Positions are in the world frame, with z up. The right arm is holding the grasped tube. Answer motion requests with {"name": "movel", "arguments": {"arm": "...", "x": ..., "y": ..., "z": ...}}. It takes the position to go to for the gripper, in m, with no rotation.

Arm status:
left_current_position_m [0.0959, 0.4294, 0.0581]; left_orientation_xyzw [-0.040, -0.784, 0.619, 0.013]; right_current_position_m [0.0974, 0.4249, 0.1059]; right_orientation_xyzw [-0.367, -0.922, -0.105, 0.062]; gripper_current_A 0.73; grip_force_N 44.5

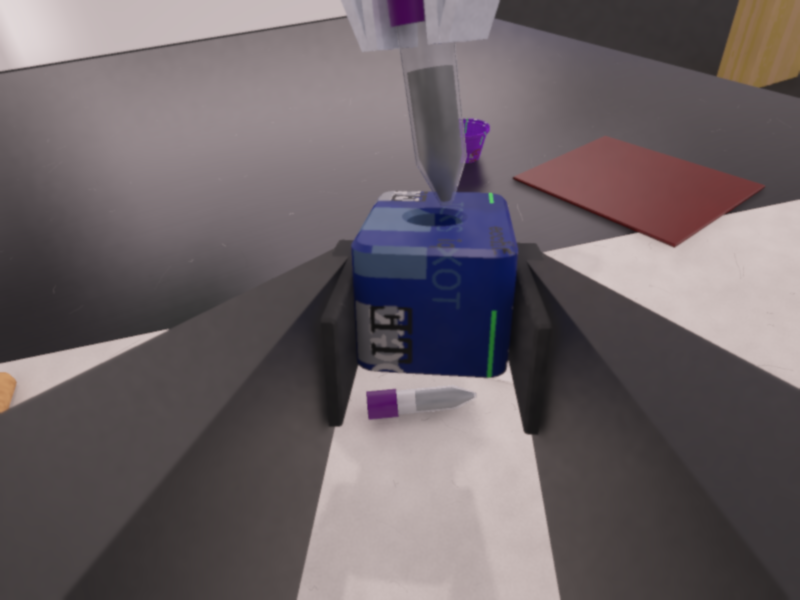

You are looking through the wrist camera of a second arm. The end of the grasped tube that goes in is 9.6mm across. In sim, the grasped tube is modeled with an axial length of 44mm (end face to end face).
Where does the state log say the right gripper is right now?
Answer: [0.0974, 0.4249, 0.1059]
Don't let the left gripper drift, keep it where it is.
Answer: {"name": "movel", "arguments": {"arm": "left", "x": 0.0959, "y": 0.4294, "z": 0.0581}}
